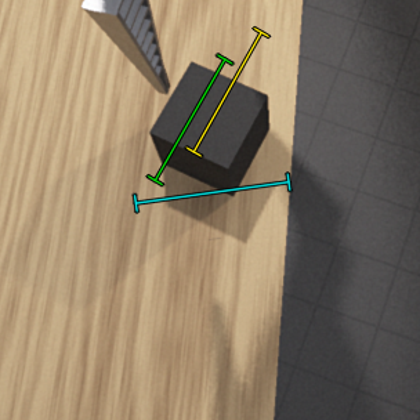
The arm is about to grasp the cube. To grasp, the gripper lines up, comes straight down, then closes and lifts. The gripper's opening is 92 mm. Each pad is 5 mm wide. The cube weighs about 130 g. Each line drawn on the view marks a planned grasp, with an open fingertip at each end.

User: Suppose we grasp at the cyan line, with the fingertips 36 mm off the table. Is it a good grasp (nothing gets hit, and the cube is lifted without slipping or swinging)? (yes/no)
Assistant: no
